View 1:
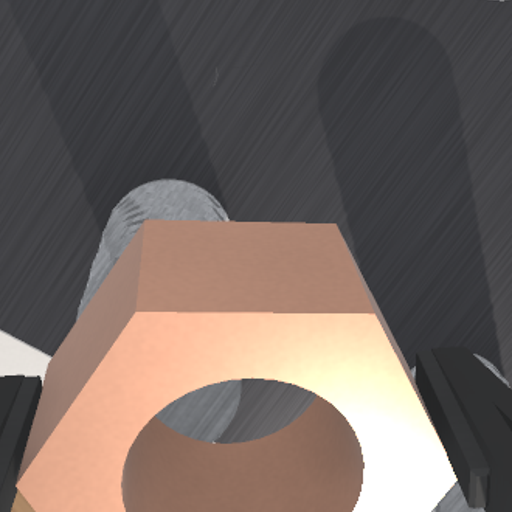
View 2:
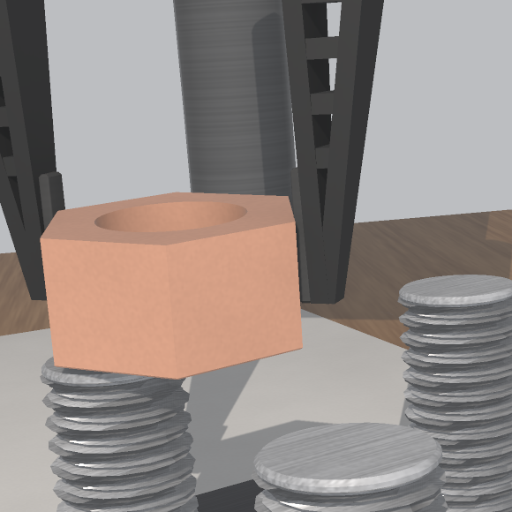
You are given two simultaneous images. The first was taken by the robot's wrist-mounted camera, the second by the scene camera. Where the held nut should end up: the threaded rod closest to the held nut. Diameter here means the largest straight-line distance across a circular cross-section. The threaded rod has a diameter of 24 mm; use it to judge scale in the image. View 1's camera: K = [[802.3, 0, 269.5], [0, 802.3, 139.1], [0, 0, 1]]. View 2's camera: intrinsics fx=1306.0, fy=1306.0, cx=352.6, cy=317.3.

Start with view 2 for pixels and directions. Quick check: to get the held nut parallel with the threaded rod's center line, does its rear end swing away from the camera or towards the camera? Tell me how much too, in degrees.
away, 3°
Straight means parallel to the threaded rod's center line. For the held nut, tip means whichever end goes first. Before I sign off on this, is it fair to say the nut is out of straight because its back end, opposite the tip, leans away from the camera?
No
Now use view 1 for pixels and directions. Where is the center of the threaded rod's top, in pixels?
(151, 390)
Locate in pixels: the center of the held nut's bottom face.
(232, 362)
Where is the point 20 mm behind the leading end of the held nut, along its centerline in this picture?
(244, 479)
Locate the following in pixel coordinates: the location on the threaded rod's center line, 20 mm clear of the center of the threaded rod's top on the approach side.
(137, 502)
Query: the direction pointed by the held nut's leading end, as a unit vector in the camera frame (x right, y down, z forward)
[-0.10, -0.32, 0.94]
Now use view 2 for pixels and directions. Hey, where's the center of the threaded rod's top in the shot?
(112, 357)
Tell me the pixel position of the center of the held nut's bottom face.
(181, 338)
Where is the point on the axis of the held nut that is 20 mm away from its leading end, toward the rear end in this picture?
(171, 218)
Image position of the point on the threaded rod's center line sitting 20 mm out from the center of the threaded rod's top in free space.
(100, 236)
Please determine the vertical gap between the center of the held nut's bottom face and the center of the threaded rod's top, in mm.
2 mm
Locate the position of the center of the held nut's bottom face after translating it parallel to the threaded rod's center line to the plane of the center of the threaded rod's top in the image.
(183, 351)
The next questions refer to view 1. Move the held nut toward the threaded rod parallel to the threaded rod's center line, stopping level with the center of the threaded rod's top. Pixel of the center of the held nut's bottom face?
(231, 353)
